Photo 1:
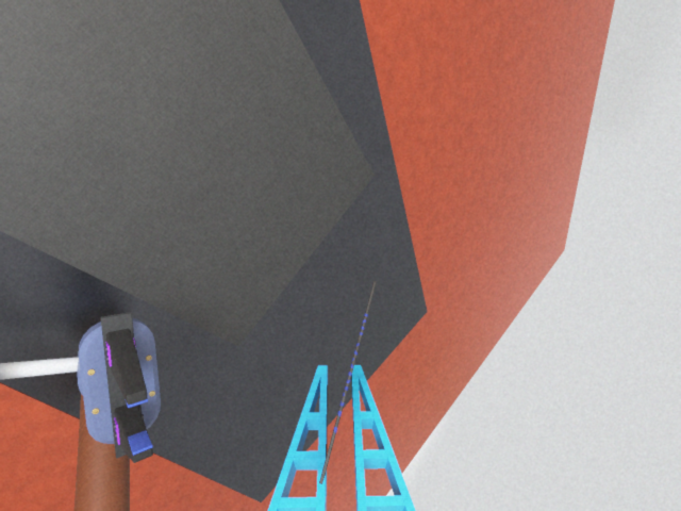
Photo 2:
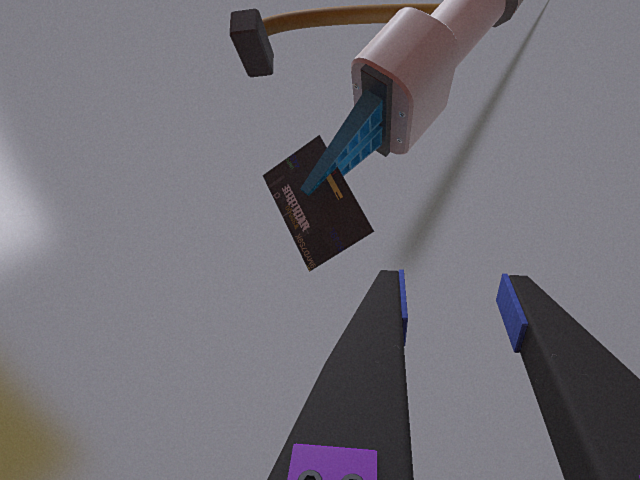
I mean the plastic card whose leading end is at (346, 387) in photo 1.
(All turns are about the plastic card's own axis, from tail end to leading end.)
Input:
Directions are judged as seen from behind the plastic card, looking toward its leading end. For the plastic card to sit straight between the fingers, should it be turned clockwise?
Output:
no
